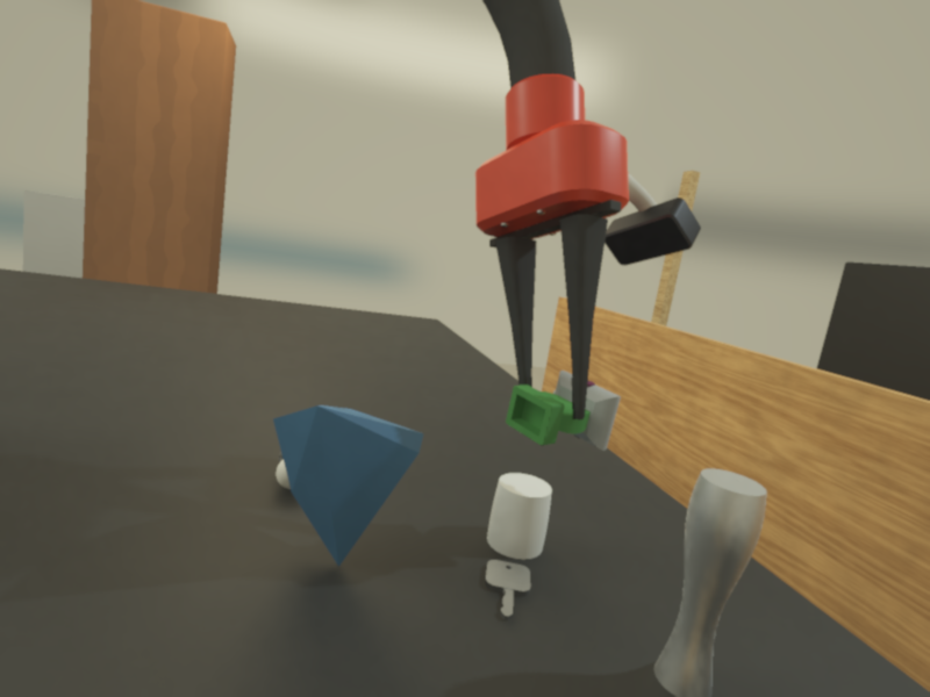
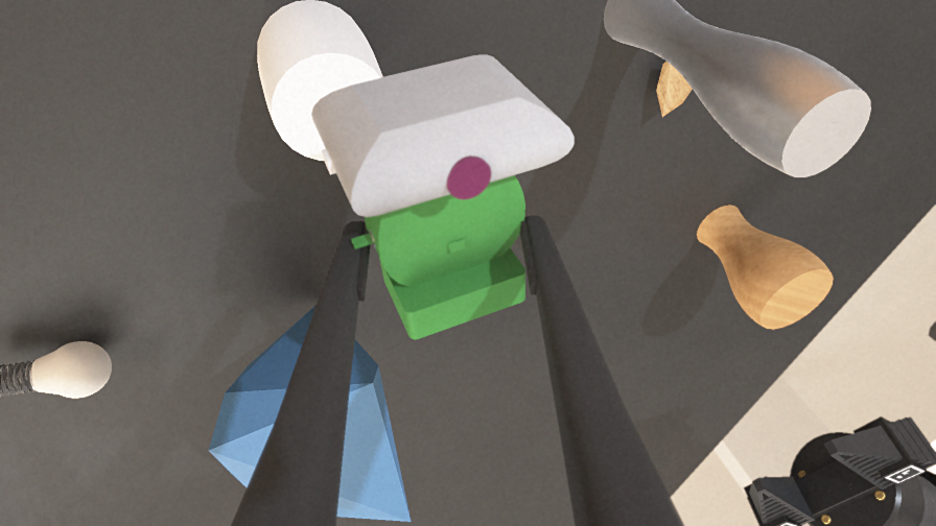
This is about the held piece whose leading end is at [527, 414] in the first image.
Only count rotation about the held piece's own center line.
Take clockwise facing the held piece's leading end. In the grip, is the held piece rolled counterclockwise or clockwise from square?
clockwise
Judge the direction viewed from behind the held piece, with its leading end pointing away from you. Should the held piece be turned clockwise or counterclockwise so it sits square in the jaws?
clockwise
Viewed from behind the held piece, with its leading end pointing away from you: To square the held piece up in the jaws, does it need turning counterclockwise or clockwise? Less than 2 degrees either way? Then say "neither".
clockwise
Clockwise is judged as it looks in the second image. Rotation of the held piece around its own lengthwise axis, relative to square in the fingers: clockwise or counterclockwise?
counterclockwise
